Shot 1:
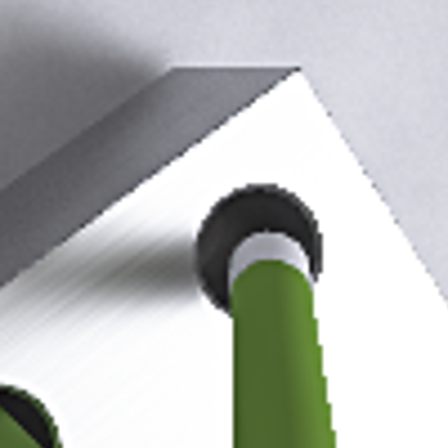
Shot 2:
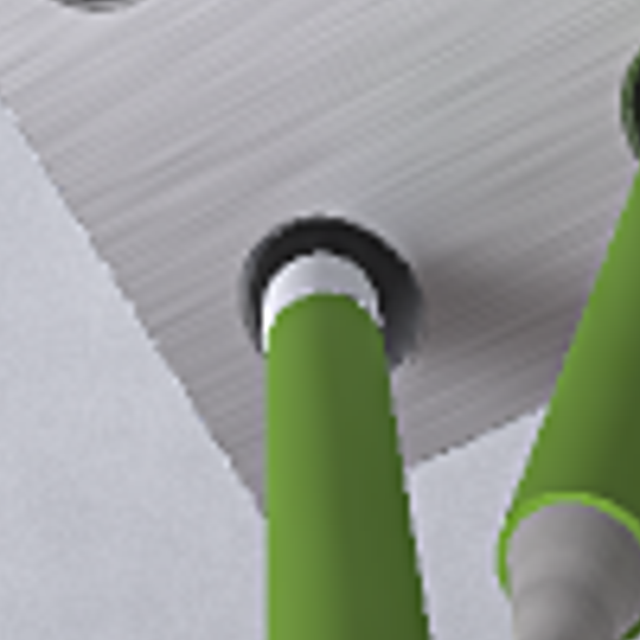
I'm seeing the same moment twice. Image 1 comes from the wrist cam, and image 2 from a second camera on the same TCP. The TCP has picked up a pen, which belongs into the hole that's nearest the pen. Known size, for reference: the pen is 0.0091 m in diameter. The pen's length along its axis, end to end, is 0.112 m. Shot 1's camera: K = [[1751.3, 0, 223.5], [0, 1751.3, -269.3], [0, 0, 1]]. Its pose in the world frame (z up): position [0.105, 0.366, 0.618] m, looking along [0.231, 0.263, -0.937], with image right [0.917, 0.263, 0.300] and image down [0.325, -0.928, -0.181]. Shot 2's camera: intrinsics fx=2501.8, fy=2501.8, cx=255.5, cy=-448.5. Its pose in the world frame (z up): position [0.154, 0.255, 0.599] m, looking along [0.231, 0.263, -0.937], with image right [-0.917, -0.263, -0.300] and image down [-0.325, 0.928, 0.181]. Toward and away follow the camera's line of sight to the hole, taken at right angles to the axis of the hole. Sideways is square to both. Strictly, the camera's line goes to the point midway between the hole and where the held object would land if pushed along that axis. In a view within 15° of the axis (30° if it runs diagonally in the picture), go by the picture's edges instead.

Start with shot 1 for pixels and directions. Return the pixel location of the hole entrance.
(259, 253)
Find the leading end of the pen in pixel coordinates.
(269, 269)
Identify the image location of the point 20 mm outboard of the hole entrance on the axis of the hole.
(320, 271)
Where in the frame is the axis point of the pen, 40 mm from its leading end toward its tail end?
(280, 403)
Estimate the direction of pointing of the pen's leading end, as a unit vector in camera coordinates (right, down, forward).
[0.00, 0.00, 1.00]
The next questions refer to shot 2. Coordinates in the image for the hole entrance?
(331, 307)
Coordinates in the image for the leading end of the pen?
(320, 307)
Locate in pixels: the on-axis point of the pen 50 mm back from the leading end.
(341, 559)
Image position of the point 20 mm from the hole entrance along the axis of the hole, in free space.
(257, 434)
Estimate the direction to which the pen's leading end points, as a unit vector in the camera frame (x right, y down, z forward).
[0.00, 0.00, 1.00]
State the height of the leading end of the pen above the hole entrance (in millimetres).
2.9 mm
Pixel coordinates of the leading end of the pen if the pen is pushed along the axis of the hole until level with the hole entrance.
(330, 290)
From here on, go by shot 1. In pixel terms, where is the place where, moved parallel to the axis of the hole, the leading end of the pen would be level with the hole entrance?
(261, 266)
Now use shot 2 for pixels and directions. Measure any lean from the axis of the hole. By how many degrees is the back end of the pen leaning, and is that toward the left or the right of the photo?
10°, toward the right.
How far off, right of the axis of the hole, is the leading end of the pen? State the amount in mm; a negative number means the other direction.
-0.8
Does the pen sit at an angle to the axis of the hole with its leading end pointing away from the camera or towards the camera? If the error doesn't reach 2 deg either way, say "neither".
away
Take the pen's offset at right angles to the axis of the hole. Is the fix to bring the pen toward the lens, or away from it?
Away from the lens, 1.2 mm.
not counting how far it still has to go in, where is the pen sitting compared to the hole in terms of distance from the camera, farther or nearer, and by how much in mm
nearer, 1.2 mm
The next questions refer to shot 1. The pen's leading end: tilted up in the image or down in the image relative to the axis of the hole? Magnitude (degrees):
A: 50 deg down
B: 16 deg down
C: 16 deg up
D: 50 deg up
C
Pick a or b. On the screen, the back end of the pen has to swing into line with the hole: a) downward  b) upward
b
